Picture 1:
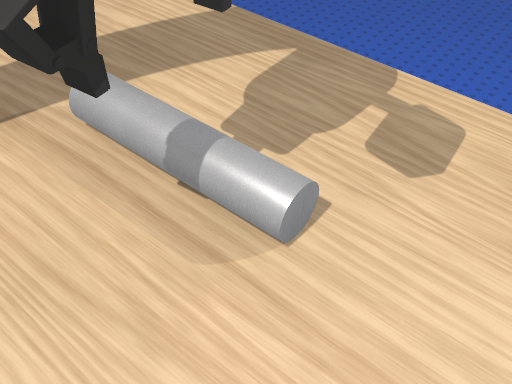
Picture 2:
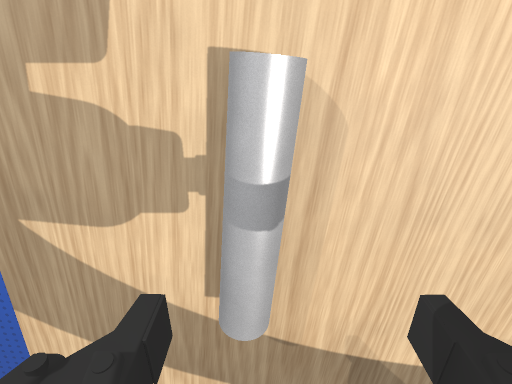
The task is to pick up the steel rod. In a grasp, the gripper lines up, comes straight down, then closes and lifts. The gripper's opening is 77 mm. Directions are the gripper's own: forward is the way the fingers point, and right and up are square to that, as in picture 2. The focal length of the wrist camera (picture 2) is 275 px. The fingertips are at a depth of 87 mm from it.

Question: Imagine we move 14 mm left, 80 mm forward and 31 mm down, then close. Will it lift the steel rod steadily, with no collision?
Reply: No.

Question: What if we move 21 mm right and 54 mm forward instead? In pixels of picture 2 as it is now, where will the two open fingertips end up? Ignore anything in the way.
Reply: (243, 226) and (399, 226)

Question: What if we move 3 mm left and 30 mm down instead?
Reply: (171, 375) and (385, 376)

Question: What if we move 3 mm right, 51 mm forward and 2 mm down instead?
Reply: (206, 233) and (364, 234)

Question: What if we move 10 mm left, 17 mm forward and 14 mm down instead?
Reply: (162, 305) and (356, 306)

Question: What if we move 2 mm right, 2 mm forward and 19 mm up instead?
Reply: (167, 262) and (429, 262)

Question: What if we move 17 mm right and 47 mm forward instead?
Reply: (235, 234) and (398, 235)

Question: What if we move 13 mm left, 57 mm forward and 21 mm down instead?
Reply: (182, 257) and (325, 257)
